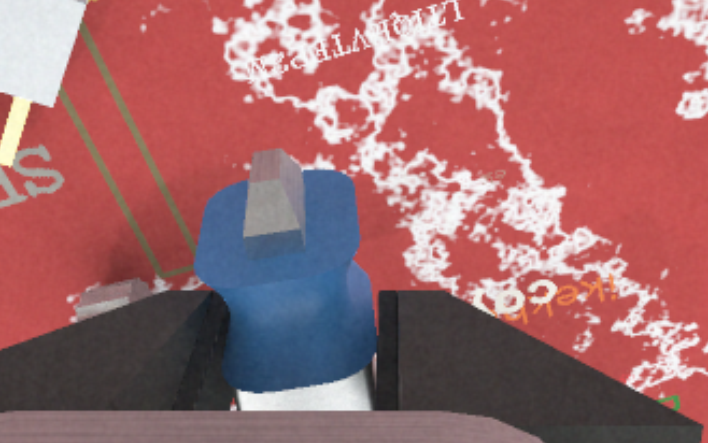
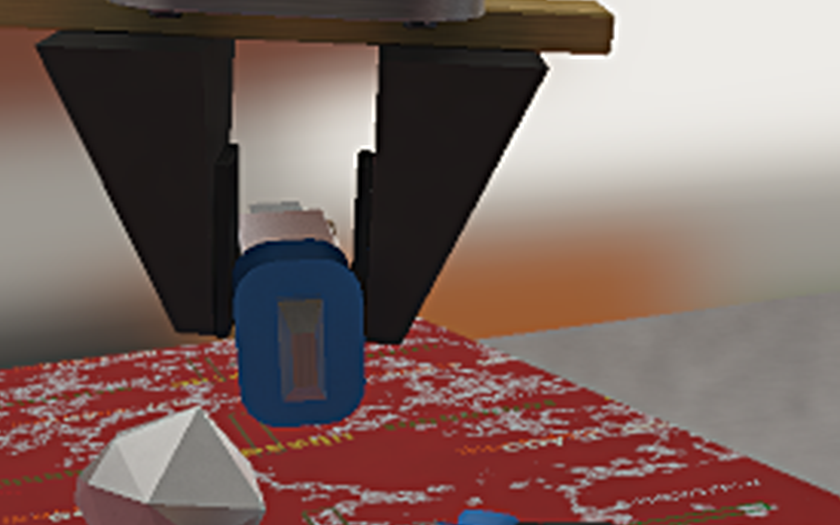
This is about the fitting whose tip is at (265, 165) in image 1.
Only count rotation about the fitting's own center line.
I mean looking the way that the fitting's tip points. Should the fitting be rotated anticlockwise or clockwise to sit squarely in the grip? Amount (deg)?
5° anticlockwise
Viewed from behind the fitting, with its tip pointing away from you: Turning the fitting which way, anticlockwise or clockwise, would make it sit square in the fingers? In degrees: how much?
5° anticlockwise
